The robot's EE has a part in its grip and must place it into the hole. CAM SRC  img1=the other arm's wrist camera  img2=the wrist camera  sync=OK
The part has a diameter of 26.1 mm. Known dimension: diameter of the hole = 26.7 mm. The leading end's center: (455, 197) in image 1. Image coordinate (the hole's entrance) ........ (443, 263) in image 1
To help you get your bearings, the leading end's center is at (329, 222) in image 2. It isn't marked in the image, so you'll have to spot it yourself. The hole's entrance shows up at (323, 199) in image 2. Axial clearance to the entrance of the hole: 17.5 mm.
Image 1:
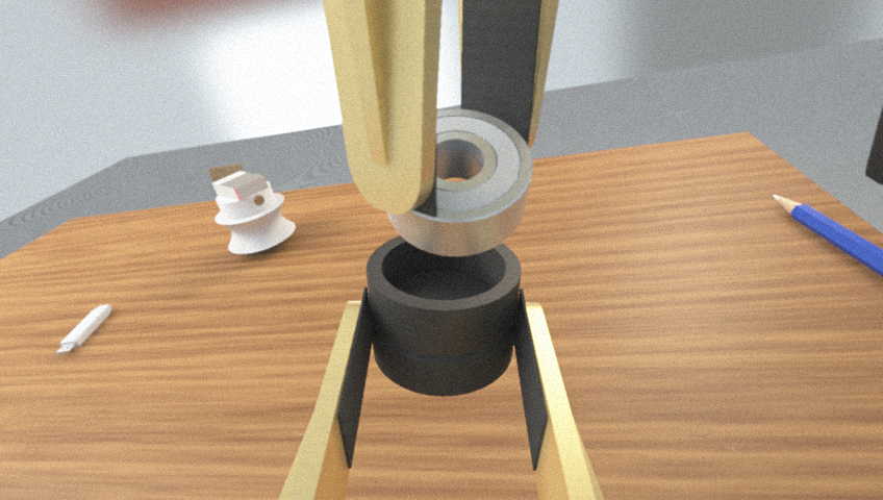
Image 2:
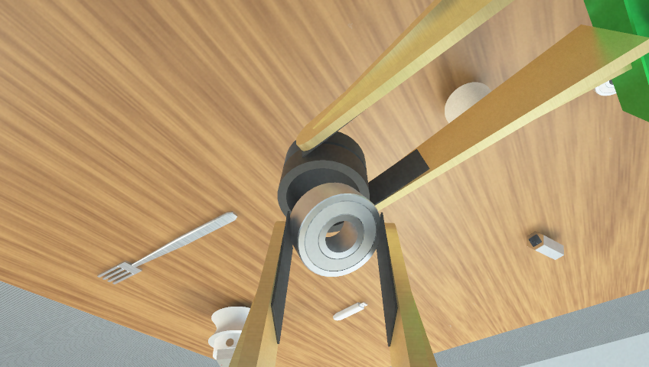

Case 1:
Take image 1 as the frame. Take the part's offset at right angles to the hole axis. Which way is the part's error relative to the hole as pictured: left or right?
Right

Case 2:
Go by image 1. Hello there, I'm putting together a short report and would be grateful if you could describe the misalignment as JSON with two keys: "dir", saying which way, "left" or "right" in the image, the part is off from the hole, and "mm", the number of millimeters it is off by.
{"dir": "right", "mm": 2.1}

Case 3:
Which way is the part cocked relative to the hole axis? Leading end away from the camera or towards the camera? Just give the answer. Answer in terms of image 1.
away

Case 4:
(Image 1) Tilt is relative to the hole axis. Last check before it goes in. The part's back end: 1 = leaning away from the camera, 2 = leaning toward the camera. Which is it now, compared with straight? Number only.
2

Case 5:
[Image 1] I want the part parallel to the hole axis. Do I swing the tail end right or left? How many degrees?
right, 1 deg

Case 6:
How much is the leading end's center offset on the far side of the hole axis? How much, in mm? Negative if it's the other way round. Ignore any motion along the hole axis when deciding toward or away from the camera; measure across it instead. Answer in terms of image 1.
-4.9
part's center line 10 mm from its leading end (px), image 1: (455, 160)
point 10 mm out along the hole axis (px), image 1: (444, 222)
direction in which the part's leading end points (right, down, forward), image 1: [0.02, 0.55, 0.84]
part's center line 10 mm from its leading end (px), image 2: (341, 236)
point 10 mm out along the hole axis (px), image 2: (322, 217)
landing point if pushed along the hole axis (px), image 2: (330, 188)
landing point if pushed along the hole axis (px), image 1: (453, 276)

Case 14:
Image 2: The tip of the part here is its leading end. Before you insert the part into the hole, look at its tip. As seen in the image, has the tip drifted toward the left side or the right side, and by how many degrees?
The left side, 21 degrees

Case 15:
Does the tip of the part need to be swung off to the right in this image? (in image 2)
Yes.

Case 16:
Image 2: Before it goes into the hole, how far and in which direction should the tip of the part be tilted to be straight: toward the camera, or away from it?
18° toward the camera
